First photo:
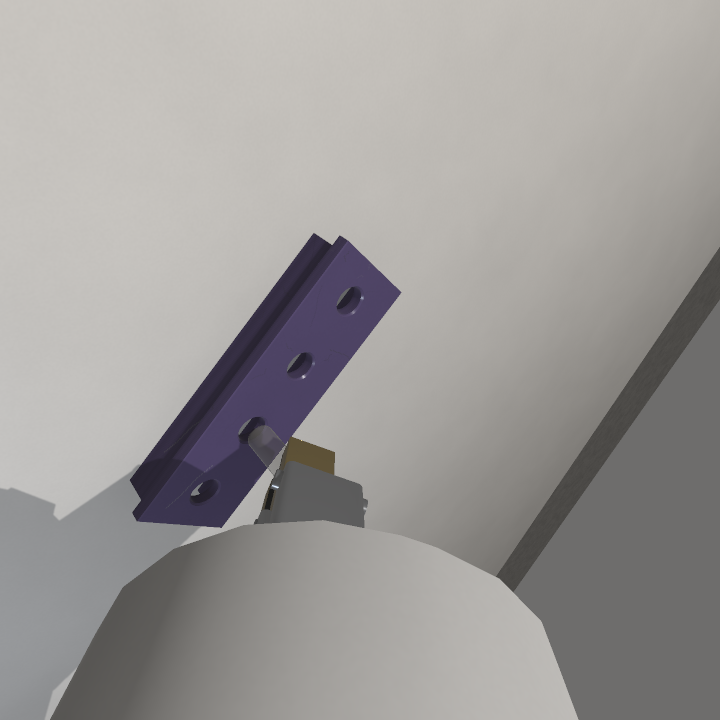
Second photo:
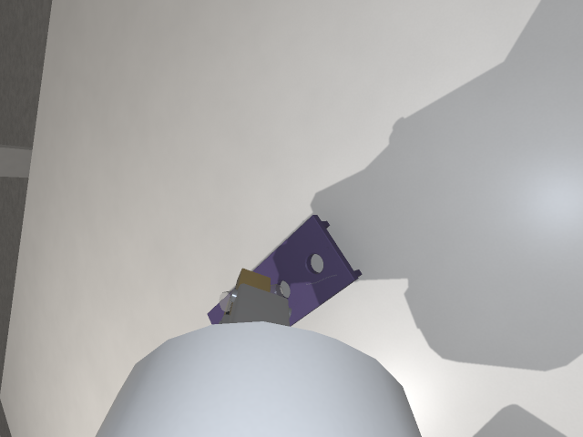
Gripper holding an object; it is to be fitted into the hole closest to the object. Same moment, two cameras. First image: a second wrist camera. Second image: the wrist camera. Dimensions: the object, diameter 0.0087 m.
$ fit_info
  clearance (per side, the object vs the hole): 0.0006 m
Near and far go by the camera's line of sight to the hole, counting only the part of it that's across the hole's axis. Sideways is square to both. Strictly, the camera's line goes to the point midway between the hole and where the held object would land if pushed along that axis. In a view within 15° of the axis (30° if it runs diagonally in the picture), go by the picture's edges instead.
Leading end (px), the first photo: [258, 434]
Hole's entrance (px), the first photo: [252, 430]
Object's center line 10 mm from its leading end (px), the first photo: [275, 455]
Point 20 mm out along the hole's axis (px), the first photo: [286, 469]
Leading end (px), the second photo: [277, 292]
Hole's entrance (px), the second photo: [282, 290]
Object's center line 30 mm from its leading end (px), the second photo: [235, 300]
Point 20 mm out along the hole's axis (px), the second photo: [255, 298]
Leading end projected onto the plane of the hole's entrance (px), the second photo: [281, 291]
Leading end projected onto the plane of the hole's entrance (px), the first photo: [253, 428]

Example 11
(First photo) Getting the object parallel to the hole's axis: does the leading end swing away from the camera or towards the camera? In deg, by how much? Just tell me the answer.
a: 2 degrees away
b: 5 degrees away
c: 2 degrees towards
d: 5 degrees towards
b

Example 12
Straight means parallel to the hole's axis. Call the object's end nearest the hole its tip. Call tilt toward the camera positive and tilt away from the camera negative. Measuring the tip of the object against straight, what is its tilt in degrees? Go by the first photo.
+5°

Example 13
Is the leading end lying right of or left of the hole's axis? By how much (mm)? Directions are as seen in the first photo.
Right, 0.4 mm
